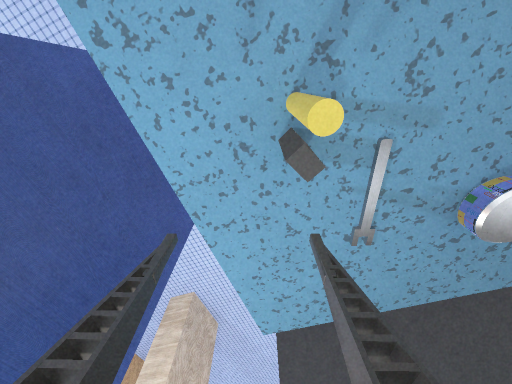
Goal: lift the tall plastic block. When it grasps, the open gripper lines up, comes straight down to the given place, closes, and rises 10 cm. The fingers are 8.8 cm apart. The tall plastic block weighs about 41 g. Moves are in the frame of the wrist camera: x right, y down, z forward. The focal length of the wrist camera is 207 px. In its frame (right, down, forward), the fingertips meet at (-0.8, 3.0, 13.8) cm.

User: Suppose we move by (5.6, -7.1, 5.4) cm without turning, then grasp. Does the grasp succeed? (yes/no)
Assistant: no

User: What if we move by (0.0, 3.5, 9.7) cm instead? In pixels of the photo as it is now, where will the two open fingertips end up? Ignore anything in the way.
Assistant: (210, 249) and (287, 249)

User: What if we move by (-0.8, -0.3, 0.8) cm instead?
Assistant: (171, 231) and (295, 231)

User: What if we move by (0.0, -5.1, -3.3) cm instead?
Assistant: (153, 151) and (326, 150)

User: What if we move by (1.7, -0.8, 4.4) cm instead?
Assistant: (215, 216) and (315, 216)
